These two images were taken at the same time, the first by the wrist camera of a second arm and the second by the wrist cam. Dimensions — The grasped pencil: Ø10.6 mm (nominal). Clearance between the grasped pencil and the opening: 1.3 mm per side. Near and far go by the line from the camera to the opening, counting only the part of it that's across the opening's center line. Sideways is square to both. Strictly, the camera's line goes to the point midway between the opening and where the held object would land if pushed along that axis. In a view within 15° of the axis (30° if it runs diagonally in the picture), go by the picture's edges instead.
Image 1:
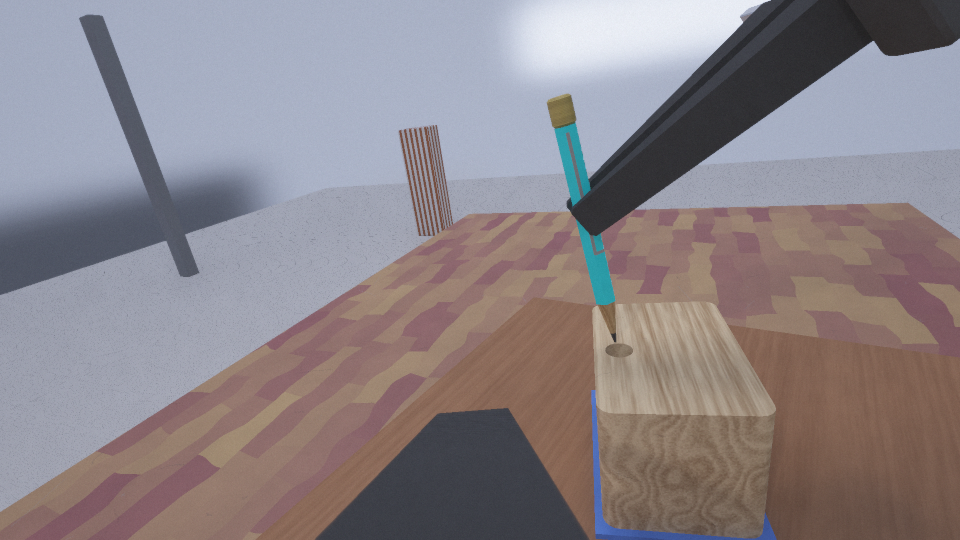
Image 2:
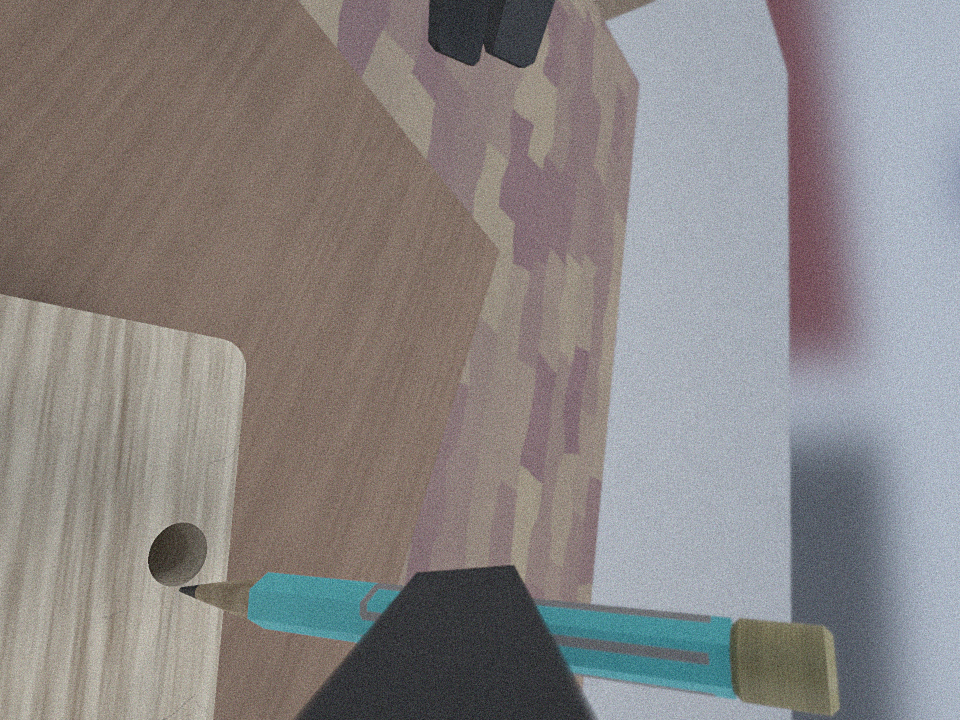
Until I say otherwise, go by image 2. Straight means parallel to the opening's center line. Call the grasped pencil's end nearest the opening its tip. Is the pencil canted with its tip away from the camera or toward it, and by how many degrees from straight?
Tip toward the camera, 8°
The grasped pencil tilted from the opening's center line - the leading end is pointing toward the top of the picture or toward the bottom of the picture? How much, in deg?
4 degrees down
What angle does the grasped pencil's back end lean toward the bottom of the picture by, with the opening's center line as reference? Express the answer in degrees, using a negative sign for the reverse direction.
-4
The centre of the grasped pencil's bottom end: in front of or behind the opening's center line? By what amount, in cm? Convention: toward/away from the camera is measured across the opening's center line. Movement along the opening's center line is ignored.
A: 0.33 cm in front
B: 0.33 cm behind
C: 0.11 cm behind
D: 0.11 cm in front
B
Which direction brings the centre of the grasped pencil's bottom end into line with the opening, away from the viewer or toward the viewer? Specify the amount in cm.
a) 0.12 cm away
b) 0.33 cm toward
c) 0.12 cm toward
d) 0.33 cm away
b
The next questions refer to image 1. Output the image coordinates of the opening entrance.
[619, 350]
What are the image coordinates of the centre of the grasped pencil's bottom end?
[615, 342]
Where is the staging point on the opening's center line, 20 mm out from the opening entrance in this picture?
[617, 314]
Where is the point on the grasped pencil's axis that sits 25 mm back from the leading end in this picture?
[605, 299]
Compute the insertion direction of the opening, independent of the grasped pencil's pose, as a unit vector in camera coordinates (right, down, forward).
[0.14, 0.93, 0.35]
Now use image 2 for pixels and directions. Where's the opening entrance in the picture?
[178, 554]
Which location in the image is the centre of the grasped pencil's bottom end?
[181, 589]
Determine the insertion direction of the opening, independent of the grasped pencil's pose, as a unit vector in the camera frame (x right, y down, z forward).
[-0.81, 0.08, 0.59]
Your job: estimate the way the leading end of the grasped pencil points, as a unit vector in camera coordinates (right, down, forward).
[-0.89, 0.08, 0.45]
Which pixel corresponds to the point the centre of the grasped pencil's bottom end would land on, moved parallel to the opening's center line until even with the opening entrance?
[180, 589]
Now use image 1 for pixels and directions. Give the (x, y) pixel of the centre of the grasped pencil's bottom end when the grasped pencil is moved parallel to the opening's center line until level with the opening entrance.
[615, 342]
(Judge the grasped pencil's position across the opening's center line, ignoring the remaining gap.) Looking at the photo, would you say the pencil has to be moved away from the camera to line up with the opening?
No
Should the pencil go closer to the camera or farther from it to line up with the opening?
Closer
